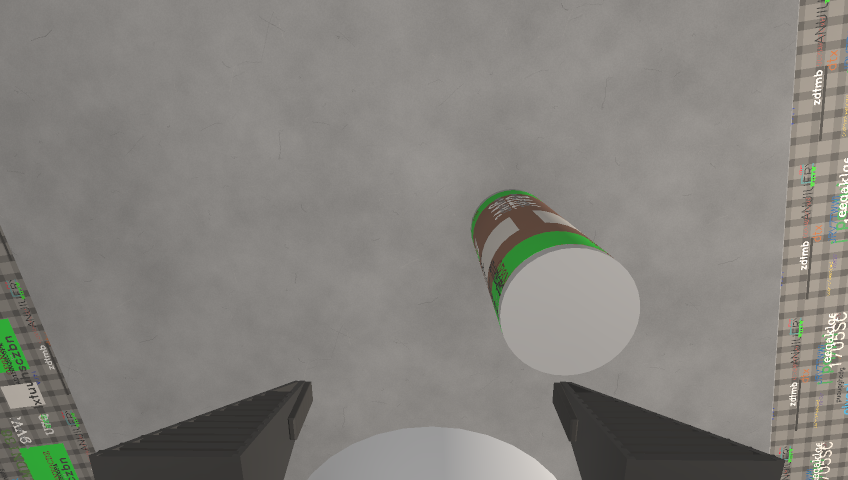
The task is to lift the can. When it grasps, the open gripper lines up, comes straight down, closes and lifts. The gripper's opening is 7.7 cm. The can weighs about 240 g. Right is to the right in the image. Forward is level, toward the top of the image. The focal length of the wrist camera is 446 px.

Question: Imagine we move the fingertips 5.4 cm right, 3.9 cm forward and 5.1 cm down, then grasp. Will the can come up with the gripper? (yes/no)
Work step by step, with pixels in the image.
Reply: Open fingertips: (471, 233) and (662, 232)
Their height above the table: 11.5 cm
Way in: clear.
The fingers overlap it by 1.9 cm from their tips.
They meet a corner or a slope.
That's too steep for friction to hold.
Answer: no

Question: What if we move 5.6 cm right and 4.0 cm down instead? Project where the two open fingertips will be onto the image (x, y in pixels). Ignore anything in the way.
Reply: (474, 333) and (665, 333)

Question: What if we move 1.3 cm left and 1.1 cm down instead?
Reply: (284, 371) and (507, 371)

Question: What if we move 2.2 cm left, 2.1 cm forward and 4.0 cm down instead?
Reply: (278, 283) and (473, 283)

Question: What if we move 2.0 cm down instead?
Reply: (326, 358) and (538, 358)

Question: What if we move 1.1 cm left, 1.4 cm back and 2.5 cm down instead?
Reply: (304, 384) and (504, 385)

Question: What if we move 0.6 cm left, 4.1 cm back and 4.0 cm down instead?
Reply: (327, 418) and (505, 419)

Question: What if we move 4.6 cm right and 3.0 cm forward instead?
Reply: (458, 305) and (716, 305)
